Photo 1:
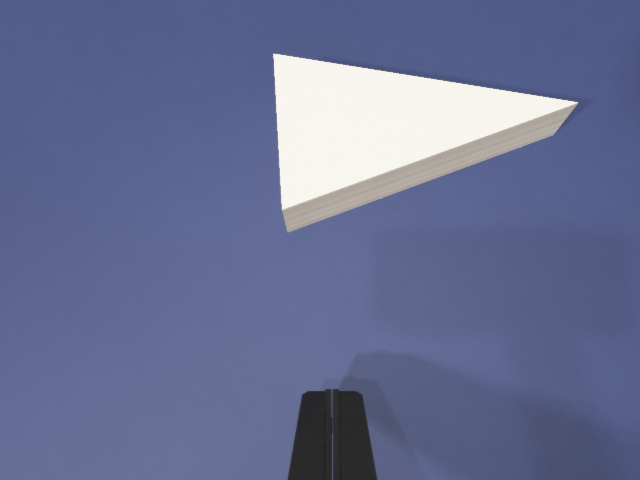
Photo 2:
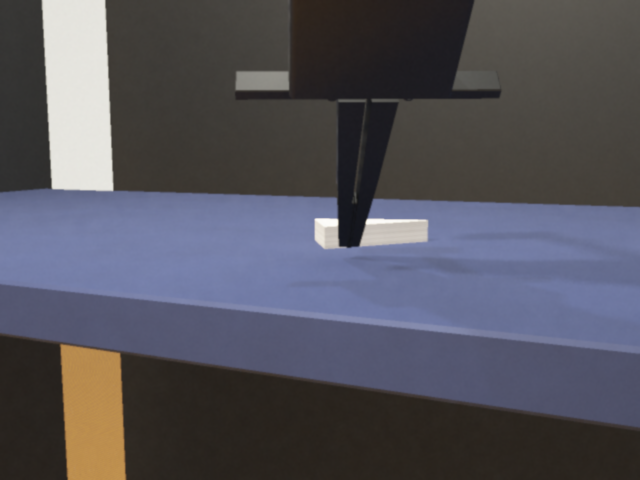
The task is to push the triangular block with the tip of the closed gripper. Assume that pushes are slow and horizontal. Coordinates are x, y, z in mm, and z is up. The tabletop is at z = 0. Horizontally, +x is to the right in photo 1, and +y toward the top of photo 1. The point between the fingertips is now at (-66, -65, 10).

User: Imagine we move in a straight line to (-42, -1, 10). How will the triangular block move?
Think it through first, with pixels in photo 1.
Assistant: The push goes from (332, 402) to (424, 135).
In photo 1, it goes mostly up.
The center of mass is at (375, 134). Projected to the push's height, it's at (376, 129).
The push's line passes right of the center of mass.
Pushing up, right of the center of mass, turns it counterclockwise.
Answer: It slides, and turns counterclockwise by about 20° (seen from above).

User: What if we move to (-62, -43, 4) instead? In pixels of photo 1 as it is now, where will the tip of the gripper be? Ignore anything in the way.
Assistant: (347, 306)

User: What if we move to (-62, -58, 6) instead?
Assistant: (348, 368)

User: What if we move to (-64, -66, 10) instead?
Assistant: (343, 404)

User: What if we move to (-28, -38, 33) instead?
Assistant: (541, 243)
